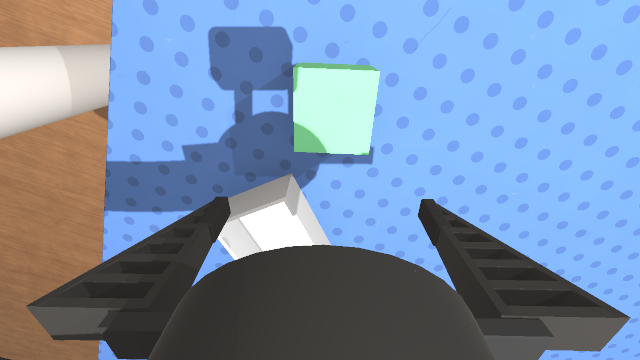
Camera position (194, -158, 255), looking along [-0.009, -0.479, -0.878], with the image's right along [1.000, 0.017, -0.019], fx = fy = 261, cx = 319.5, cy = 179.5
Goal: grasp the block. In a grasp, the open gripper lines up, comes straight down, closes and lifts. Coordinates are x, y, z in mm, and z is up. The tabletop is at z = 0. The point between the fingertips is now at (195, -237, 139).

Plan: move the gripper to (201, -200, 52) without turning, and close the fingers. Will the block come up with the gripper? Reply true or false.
false

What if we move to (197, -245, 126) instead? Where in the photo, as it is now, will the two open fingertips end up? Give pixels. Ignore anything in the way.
(241, 203) and (413, 205)

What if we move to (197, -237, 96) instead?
(252, 170) and (402, 171)

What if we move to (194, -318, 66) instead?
(266, 232) and (376, 234)

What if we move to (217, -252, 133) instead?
(274, 221) and (449, 224)
